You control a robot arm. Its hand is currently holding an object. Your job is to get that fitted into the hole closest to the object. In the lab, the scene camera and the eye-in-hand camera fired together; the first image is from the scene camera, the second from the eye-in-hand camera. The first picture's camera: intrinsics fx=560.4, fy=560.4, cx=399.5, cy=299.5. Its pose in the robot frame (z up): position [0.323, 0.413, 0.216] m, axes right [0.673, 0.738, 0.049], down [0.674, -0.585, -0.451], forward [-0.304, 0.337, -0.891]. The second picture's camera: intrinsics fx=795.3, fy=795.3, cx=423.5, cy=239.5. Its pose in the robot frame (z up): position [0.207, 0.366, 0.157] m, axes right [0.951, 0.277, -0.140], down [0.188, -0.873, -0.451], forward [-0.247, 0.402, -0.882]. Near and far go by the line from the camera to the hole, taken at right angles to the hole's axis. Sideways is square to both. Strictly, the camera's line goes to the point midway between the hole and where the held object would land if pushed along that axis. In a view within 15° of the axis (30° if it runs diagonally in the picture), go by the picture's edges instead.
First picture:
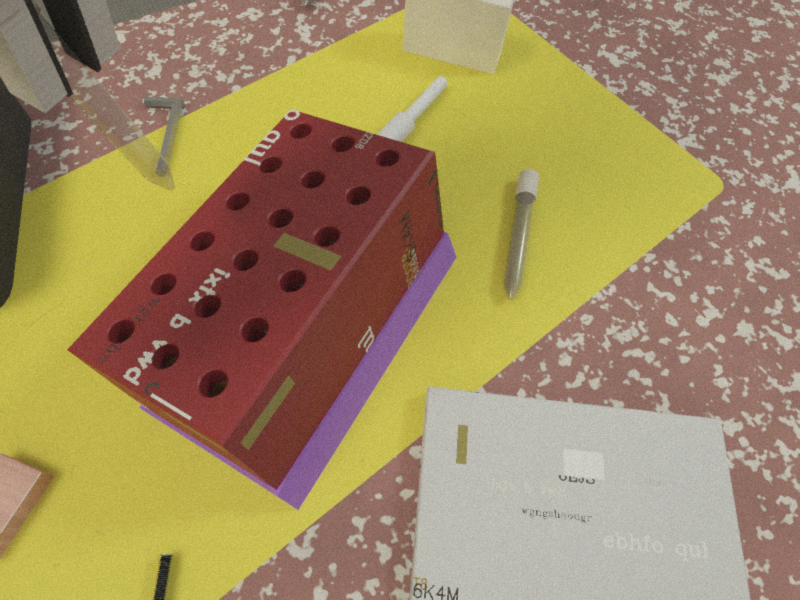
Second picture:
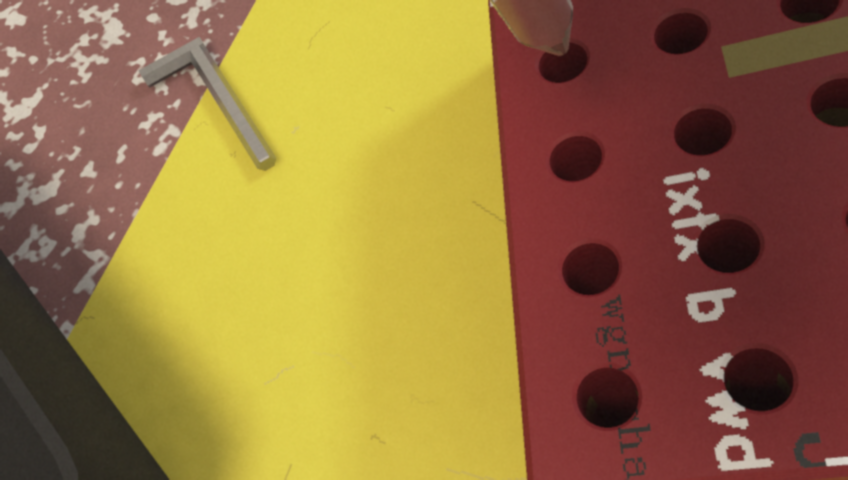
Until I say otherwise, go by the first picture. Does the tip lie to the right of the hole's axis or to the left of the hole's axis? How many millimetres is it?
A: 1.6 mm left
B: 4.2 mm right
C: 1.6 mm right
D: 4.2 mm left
C
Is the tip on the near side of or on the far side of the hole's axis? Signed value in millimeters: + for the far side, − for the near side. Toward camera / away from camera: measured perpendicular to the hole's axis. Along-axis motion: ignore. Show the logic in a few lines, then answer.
The first picture: tip at [172, 188], hole at [201, 240]
The second picture: tip at [561, 48], hole at [574, 156]
Let g be the gap along the axis, d the offset away from the first picture's camera, and s the offset to the right in the first picture
s ≈ 1.6 mm
In the first picture it looks 18.8 mm out along the axis: 0.73 g + 0.68 d = 18.8
In the second picture it looks 3.4 mm across the axis (right is positive): -0.82 d + 0.57 s = 3.4
Solving: g = 28.6 mm, d = -3.0 mm
Answer: -3.0
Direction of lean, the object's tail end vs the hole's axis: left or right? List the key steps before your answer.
Tip at [172, 188]
30 mm back along its center line: [107, 115]
If it were straight, that would be at [121, 112]
The difference has a component of 13.4 px left
At about 3.67 px/mm, that's 13.4 / 3.67 = 3.7 mm
Its tail end leans asin(3.7 / 30) = 7° that way, so its tip points right
Answer: Left
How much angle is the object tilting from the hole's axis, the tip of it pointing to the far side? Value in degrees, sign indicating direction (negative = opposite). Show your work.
If it were straight, the object would be seen about 52° from end-on
It's seen about 58° from end-on
Its tail end leans 58 - 52 = 6° to the far side, so its tip points to the near side
Answer: -6
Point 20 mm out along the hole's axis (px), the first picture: [176, 203]
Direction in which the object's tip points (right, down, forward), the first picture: [0.29, 0.53, 0.80]
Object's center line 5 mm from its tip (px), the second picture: [549, 29]
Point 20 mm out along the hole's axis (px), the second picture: [550, 89]
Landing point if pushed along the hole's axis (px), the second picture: [594, 151]
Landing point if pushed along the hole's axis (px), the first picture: [208, 242]
